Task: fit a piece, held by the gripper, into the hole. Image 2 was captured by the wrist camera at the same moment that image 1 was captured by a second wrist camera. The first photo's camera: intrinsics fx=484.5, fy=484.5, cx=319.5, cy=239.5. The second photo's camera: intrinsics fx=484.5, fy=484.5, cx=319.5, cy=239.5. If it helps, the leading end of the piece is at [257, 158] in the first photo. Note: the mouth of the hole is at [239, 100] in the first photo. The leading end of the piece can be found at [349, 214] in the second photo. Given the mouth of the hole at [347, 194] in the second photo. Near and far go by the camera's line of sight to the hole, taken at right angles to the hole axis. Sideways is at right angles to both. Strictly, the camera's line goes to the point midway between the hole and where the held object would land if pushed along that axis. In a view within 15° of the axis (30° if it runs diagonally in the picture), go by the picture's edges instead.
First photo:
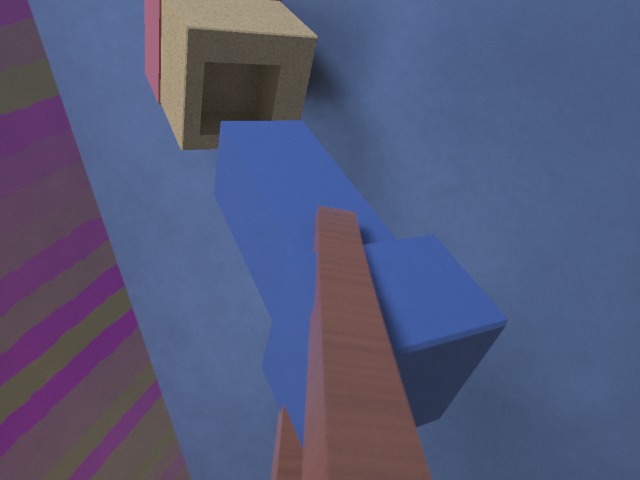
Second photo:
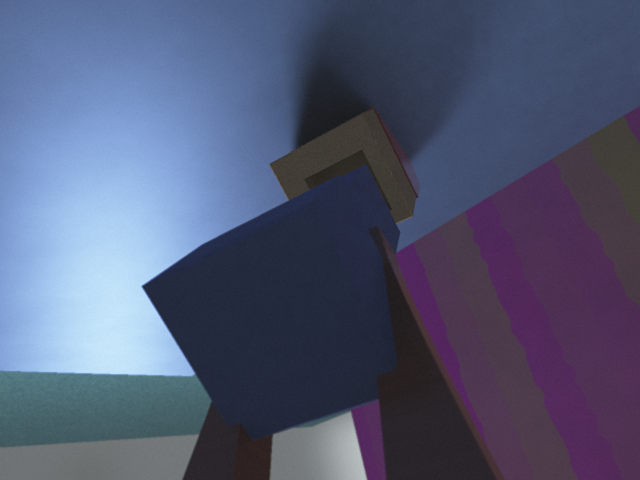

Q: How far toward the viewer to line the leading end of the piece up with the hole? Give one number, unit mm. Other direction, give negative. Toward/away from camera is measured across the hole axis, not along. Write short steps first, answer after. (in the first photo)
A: The first photo: tip at [257, 158], hole at [239, 100]
The second photo: tip at [349, 214], hole at [347, 194]
Let g be the gap along the axis, d the offset away from the first photo's camera, and s the offset to the right in the first photo
s ≈ -6.8 mm
In the first photo it looks 22.0 mm out along the axis: 0.53 g + 0.85 d + 0.02 s = 22.0
In the second photo it looks 6.5 mm out along the axis: 0.26 g - 0.95 d + 0.18 s = 6.5
Solving: g = 38.1 mm, d = 2.3 mm
Final answer: 2.3
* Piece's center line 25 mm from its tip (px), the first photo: [279, 194]
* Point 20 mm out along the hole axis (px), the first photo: [254, 122]
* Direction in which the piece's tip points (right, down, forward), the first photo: [-0.41, -0.65, 0.64]
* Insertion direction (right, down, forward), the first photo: [-0.41, -0.65, 0.64]
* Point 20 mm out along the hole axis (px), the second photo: [340, 203]
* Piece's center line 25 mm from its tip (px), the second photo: [339, 230]
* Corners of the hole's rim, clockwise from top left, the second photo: [304, 179], [362, 149], [392, 209], [334, 236]
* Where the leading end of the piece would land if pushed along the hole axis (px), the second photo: [361, 196]
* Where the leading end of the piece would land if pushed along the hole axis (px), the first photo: [229, 113]
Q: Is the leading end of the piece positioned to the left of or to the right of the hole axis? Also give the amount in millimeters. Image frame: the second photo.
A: 7.2 mm right
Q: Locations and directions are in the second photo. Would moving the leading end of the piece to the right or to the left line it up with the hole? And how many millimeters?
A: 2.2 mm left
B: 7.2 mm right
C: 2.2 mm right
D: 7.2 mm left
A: D
